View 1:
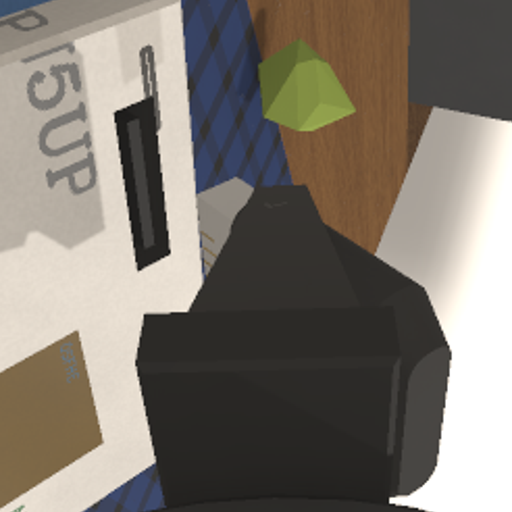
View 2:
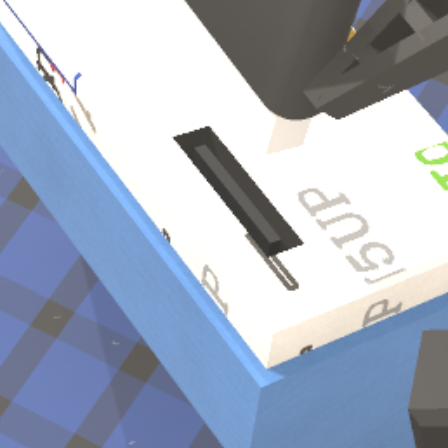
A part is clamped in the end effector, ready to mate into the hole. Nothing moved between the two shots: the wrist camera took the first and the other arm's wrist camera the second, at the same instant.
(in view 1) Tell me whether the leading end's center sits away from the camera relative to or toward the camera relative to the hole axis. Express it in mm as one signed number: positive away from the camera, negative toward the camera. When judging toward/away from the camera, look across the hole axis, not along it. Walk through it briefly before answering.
View 1: leading end at [224, 270], hole at [144, 189]
View 2: leading end at [233, 84], hole at [237, 189]
Let g be the gap along the axis, d the offset away from view 1's camera, and s the offset downward in view 1
s ≈ 3.2 mm
In view 1 it looks 17.0 mm out along the axis: 0.71 g + 0.7 d - 0.01 s = 17.0
In view 2 it looks -2.9 mm across the axis (right is positive): -0.96 d + 0.26 s = -2.9
Solving: g = 20.2 mm, d = 3.9 mm
Final answer: +3.9
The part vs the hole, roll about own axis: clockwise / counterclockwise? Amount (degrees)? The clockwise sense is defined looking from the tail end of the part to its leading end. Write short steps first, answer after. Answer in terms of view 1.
Across its leading end, its midline runs from [205, 280] to [242, 261]
Matched to the hole, that would run from [205, 280] to [242, 261]
So it's rolled about 0°
Final answer: 0 deg
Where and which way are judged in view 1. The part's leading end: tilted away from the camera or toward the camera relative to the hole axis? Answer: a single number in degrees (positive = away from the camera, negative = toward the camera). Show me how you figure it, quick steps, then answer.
If it were straight, the part would be seen about 53° from end-on
It's seen about 47° from end-on
Its tail end leans 53 - 47 = 6° toward the camera, so its leading end points away from the camera
Final answer: +6
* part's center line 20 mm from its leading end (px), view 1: [305, 334]
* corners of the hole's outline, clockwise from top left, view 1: [113, 112], [153, 95], [170, 254], [137, 272]
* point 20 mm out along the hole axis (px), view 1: [222, 244]
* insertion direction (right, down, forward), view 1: [-0.67, -0.53, 0.52]
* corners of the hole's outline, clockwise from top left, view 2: [171, 136], [209, 125], [305, 244], [267, 257]
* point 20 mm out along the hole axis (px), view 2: [248, 105]
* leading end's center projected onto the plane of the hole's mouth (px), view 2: [223, 170]
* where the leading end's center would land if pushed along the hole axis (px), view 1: [147, 214]
